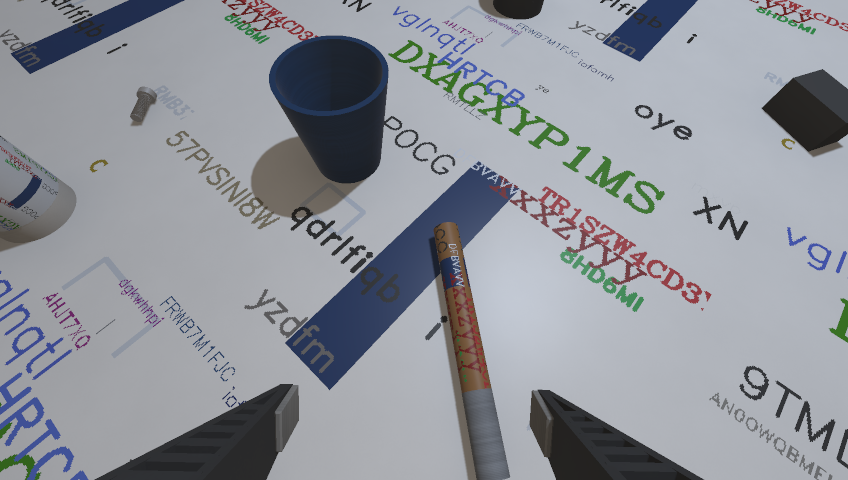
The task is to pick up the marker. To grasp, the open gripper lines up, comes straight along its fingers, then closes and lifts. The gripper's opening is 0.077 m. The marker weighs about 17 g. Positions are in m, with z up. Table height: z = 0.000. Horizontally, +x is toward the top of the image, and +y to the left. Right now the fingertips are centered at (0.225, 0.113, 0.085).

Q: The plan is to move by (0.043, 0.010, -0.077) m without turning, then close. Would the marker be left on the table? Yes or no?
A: Yes

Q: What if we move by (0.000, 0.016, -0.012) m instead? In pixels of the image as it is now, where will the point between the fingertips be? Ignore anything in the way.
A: (371, 407)

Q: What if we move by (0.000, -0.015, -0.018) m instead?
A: (455, 409)

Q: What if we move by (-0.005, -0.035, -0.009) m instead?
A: (515, 421)

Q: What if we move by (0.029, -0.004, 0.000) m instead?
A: (426, 320)
